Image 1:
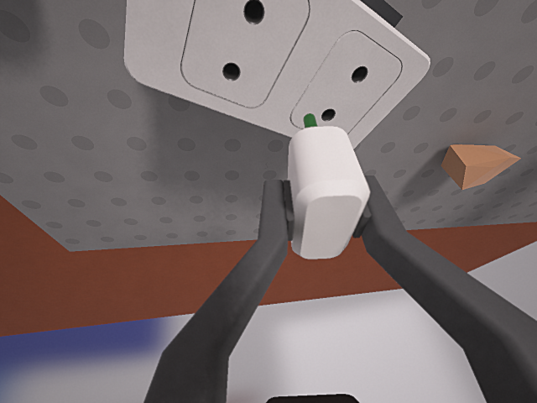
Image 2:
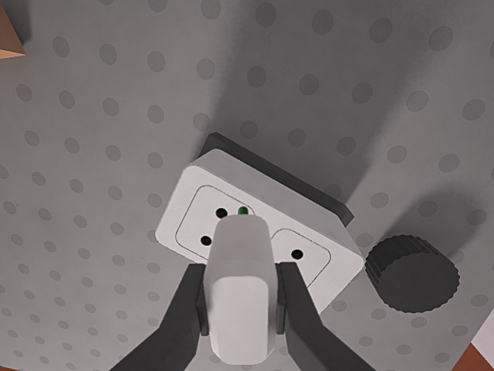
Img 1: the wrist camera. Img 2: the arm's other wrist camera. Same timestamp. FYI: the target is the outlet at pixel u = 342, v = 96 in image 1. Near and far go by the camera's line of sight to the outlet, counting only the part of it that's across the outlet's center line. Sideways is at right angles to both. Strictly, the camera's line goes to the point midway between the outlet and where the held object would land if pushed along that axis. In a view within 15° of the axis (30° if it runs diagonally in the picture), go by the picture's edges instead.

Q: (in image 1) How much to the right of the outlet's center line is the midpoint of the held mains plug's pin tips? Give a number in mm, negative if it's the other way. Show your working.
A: Tip at (306, 139), outlet at (342, 96)
Gap along the axis ≈ 14.6 mm
Pushed straight in, it lands at (298, 118)
Its miss has a component of 49.3 px to the left
Scale that way ≈ 2.52 px/mm
Offset = 49.3 / 2.52 = 19.6 mm
Answer: -19.6
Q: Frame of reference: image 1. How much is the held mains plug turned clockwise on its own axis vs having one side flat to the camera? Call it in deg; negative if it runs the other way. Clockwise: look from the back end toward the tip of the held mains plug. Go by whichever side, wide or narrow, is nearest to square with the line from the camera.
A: 15
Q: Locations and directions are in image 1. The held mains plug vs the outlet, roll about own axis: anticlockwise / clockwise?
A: Anticlockwise
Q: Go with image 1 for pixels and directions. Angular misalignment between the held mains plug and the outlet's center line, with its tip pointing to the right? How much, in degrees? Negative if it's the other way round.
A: 4
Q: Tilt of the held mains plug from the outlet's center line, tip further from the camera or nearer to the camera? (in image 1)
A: Further
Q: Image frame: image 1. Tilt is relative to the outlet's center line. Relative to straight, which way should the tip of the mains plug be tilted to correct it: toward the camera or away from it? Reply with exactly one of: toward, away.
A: toward
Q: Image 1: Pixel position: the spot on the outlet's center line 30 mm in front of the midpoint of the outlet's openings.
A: (371, 144)
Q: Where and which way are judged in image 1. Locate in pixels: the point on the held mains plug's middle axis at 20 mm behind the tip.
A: (314, 174)
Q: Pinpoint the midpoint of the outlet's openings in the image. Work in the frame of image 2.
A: (213, 227)
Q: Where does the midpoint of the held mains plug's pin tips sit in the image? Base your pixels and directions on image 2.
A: (243, 229)
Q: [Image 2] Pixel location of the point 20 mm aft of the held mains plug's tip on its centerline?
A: (243, 261)
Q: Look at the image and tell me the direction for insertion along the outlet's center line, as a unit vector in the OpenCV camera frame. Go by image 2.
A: [0.11, -0.31, 0.95]
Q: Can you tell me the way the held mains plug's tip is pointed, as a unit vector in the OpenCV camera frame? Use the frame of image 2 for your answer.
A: [-0.01, -0.37, 0.93]
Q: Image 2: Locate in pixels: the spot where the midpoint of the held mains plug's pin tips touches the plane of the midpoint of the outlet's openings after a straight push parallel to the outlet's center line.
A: (247, 214)
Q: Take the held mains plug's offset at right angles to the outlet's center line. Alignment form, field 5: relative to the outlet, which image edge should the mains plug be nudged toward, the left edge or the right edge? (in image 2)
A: Left edge
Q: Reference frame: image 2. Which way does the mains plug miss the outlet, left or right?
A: right
